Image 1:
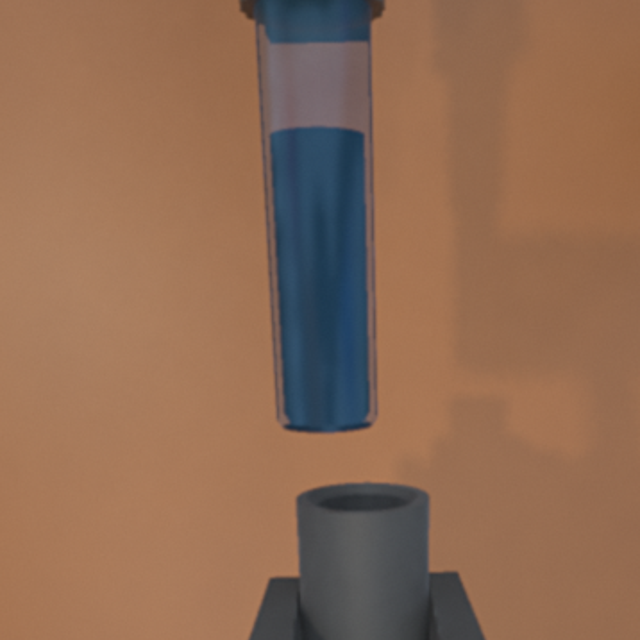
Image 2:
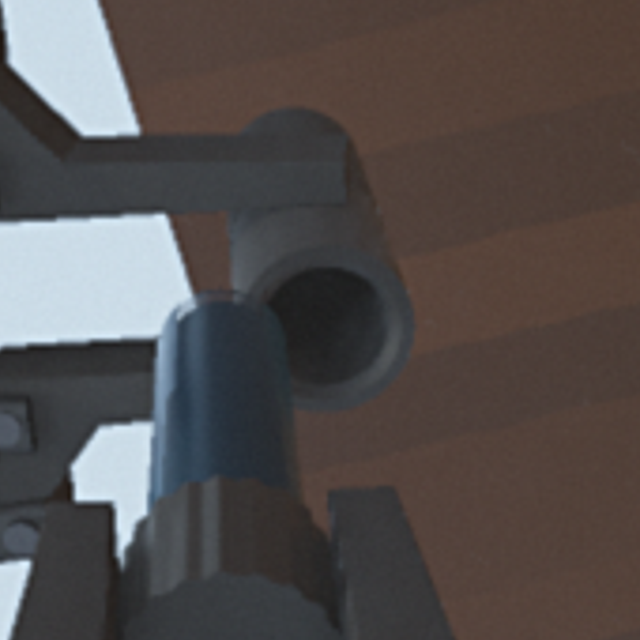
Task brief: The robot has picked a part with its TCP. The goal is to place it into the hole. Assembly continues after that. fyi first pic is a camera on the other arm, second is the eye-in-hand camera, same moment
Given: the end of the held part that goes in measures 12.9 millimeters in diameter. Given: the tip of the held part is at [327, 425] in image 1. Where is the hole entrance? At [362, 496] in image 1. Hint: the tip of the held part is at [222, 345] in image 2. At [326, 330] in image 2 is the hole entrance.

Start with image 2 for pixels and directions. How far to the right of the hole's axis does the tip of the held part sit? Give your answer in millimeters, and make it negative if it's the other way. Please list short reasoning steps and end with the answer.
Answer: Leading end at [222, 345], hole at [326, 330]
Gap along the axis ≈ 12.2 mm
Pushed straight in, it lands at [219, 304]
Its miss has a component of 101.6 px left
Scale that way ≈ 9.28 px/mm
Offset = 101.6 / 9.28 = 10.9 mm
=> -10.9
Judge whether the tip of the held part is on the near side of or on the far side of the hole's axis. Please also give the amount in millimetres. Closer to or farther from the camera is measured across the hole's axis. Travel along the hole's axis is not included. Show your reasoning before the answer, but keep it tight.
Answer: Image 2: leading end at [222, 345], hole at [326, 330]
Image 1: leading end at [327, 425], hole at [362, 496]
Let g be the gap along the axis, d the offset away from image 2's camera, and s the offset to the right in image 2
s ≈ -11.0 mm
In image 2 it looks -0.7 mm out along the axis: 0.37 g + 0.93 d + 0.08 s = -0.7
In image 1 it looks 9.2 mm out along the axis: 0.97 g + 0.01 d + 0.24 s = 9.2
Solving: g = 12.3 mm, d = -4.7 mm
=> 4.7 mm to the near side
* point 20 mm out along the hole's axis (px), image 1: [359, 356]
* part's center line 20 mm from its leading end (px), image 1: [321, 259]
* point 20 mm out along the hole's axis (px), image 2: [341, 404]
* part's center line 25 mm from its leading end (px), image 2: [224, 451]
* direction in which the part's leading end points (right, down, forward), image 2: [-0.03, -0.41, 0.91]
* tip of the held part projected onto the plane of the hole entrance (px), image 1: [330, 517]
